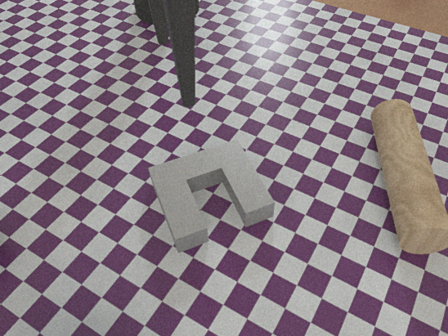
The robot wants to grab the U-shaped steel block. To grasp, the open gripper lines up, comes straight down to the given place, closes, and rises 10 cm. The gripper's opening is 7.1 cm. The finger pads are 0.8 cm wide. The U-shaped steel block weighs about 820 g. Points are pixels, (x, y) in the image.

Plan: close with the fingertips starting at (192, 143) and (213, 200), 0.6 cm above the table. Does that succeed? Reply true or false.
true
